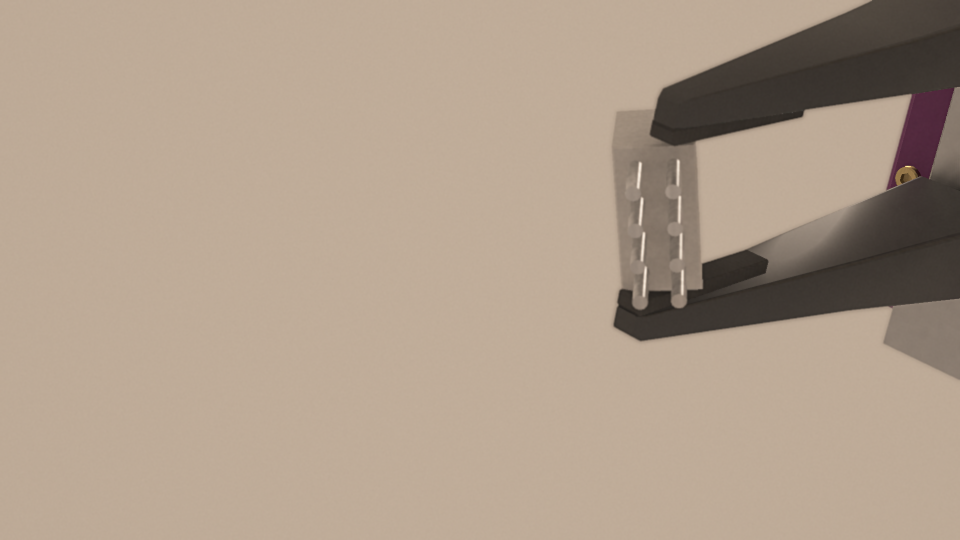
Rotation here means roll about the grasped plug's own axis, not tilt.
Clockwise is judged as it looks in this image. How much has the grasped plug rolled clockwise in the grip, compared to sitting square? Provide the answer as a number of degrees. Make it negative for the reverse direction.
-13.7
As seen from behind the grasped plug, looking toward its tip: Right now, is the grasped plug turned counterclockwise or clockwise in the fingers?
clockwise
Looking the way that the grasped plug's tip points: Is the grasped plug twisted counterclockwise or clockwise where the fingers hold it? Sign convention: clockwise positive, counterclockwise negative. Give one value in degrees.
13.7
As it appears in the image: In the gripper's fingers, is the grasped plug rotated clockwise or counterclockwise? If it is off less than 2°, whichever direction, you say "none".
counterclockwise
